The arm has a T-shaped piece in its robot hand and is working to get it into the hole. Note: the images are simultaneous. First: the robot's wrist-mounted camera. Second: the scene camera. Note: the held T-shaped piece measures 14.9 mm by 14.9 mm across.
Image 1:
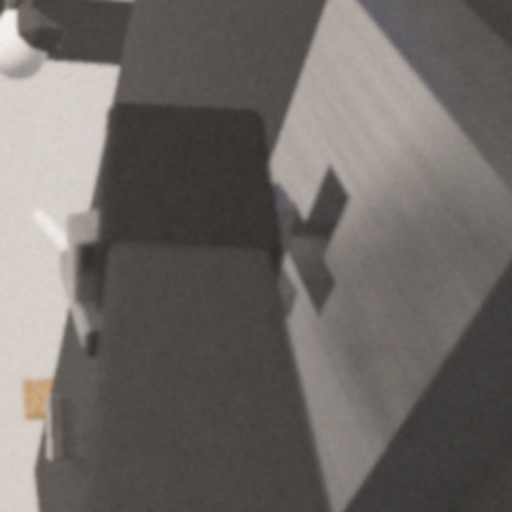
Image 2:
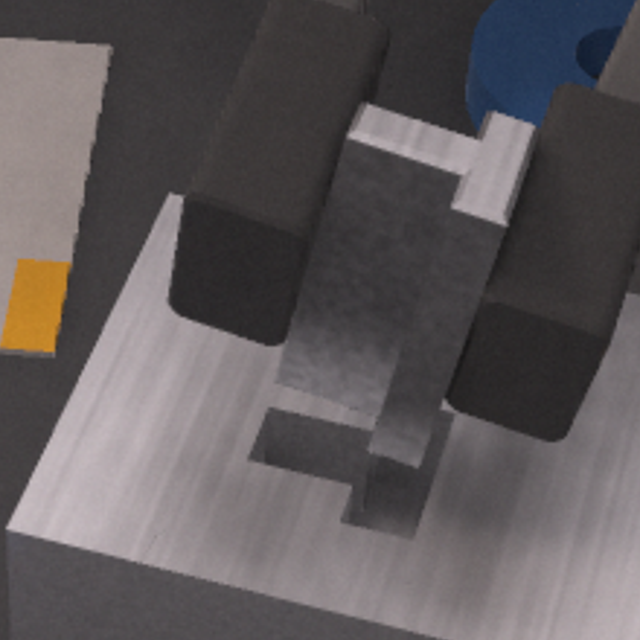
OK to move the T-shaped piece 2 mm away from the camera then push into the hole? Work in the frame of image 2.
No. That move goes the wrong way. Swing the T-shaped piece's back end 8.7° left and 3.9° toward the camera, pivoting on its tip. Move the T-shaped piece 2 mm toward the camera. Then slide it straight in.
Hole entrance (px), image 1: (317, 230)
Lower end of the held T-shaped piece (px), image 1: (281, 238)
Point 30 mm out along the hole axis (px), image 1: (102, 227)
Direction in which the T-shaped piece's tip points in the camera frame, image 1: [0.95, -0.18, 0.25]
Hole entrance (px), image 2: (346, 454)
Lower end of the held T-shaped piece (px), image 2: (357, 395)
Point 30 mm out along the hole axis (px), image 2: (375, 203)
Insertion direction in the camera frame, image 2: [0.00, 0.65, 0.76]
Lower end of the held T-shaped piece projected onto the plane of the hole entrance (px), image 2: (351, 441)
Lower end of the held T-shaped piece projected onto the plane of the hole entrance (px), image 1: (322, 239)
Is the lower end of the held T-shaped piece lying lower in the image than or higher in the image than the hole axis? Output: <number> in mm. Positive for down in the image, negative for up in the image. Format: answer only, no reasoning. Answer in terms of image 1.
1
